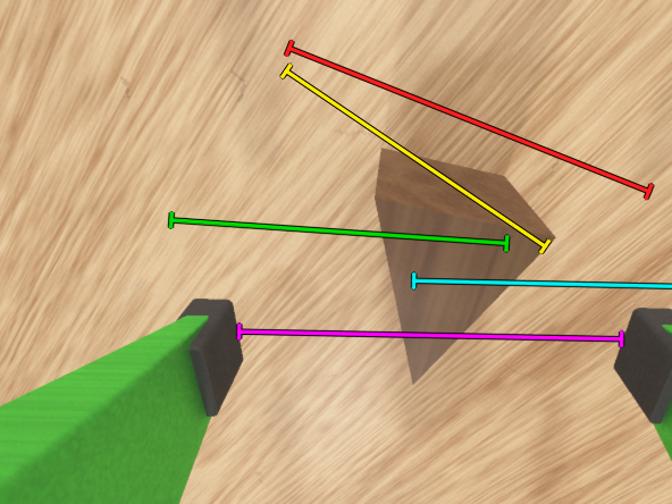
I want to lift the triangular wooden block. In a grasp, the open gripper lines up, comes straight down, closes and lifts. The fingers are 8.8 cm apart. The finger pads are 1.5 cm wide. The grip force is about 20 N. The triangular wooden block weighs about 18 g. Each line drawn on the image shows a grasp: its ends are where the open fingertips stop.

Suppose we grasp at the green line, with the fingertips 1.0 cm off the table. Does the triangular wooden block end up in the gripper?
Yes
